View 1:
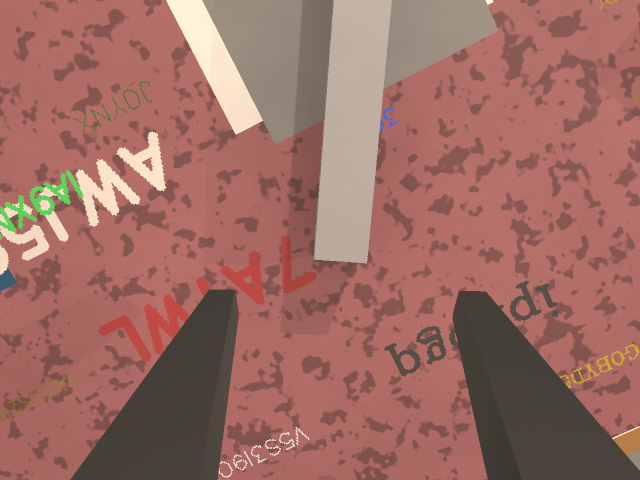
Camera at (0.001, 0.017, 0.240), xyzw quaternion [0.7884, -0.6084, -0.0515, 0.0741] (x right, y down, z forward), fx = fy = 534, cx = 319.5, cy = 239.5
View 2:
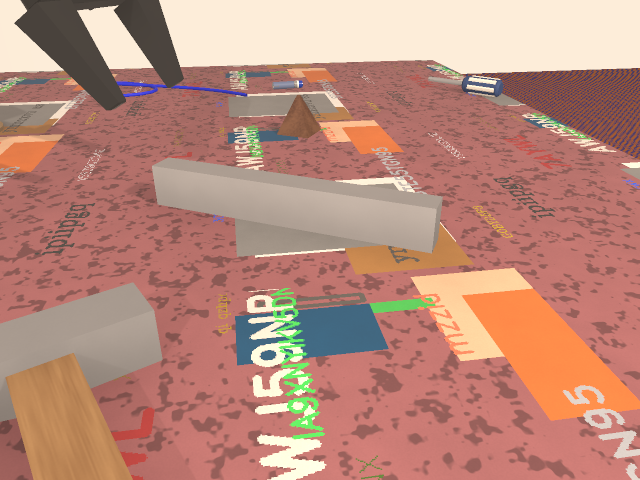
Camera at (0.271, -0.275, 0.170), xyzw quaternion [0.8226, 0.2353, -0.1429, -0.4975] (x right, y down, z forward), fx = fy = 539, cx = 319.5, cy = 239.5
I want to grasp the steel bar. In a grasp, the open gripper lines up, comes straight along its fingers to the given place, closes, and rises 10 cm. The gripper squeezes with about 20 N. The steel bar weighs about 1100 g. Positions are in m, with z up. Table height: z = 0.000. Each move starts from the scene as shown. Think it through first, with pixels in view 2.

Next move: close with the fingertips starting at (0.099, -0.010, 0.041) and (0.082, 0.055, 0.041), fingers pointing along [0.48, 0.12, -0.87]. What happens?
Open fingertips: (309, 188) and (339, 155)
Their height above the table: 0.041 m
Way in: clear.
Between the pads: nothing. They close 0.007 m short of it.
Answer: The fingers miss it, and close on air.

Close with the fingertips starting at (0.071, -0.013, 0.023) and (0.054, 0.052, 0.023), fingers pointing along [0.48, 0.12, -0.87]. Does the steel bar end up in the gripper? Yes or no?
Open fingertips: (272, 207) and (305, 173)
Their height above the table: 0.023 m
Way in: clear.
The fingers overlap it by 0.014 m from their tips.
Width at the pads: 0.022 m
Once gripped, the pads press on it head-on.
Weight: about 1100 g
Center of mass: (287, 200)
The pads can hold that.
Answer: Yes
